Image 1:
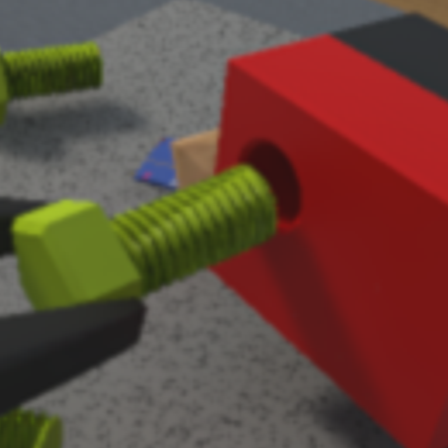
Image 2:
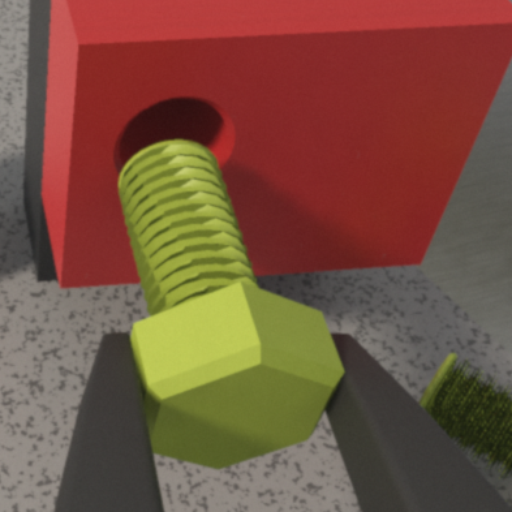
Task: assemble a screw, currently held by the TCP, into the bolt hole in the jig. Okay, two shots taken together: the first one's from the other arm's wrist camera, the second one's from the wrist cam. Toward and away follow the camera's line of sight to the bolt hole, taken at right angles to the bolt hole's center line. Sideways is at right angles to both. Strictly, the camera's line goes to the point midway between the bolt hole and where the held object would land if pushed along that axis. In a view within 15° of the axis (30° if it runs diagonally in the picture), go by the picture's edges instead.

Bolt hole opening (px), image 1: [268, 186]
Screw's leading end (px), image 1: [253, 203]
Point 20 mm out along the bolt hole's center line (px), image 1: [200, 210]
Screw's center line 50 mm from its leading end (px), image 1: [72, 281]
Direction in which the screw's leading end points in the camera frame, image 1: [0.82, -0.37, 0.43]
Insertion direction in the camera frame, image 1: [0.82, -0.31, 0.48]
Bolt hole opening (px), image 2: [174, 147]
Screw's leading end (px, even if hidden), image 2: [167, 175]
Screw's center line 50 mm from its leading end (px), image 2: [228, 387]
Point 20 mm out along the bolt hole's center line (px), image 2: [198, 216]
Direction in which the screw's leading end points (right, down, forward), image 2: [-0.10, -0.78, 0.62]
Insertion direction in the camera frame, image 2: [-0.10, -0.73, 0.67]
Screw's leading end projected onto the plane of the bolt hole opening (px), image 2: [164, 167]
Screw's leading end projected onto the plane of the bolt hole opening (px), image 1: [262, 200]
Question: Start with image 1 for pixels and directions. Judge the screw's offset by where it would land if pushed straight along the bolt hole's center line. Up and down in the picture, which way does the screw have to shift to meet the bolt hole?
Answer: Up
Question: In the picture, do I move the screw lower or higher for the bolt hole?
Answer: Move it higher in the picture.
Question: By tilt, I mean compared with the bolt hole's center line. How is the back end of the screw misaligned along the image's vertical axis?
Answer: Tilted down
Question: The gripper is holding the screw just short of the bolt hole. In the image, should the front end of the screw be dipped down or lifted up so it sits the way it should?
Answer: down
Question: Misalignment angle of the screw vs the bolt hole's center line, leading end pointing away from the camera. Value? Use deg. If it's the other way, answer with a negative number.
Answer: -3
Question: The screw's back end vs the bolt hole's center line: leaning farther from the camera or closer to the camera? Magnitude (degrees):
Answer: Farther, 3 deg
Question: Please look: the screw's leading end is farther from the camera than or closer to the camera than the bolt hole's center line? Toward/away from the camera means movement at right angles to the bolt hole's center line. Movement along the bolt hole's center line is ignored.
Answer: Farther
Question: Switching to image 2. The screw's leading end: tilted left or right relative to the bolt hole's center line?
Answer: Right
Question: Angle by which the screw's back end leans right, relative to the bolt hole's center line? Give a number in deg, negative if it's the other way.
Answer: -2
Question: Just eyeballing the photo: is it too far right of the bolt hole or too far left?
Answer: It's too far left.
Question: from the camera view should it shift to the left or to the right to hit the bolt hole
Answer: to the right
